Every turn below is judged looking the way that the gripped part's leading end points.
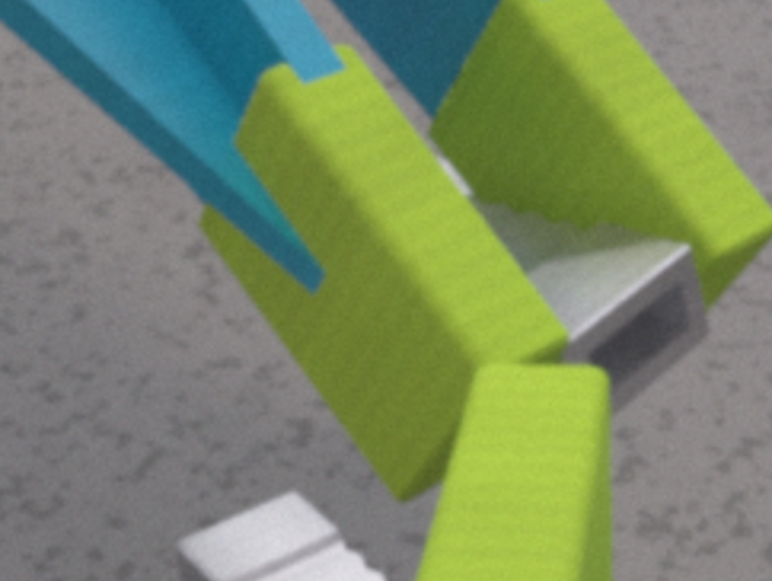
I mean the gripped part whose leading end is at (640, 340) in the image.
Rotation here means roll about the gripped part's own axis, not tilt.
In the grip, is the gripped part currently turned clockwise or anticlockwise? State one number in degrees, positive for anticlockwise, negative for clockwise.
-10

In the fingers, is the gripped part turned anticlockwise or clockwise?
Clockwise
